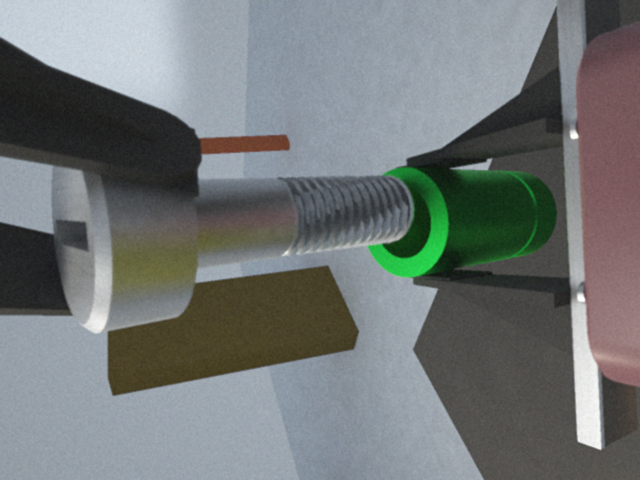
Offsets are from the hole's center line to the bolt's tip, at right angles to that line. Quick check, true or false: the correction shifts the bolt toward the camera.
True
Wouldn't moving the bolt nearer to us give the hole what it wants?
Yes
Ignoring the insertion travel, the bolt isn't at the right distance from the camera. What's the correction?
Bring it closer to the camera.
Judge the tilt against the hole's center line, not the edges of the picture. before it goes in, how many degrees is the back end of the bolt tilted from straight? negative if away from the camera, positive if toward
-2°
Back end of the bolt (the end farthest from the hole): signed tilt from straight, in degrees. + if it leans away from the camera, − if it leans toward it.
2°
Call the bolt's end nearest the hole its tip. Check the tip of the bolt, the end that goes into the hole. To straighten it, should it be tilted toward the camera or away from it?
Away from it
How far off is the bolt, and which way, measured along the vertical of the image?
4 mm toward the top
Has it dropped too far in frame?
No
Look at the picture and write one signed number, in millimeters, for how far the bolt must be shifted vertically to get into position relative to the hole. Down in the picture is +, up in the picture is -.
+4 mm
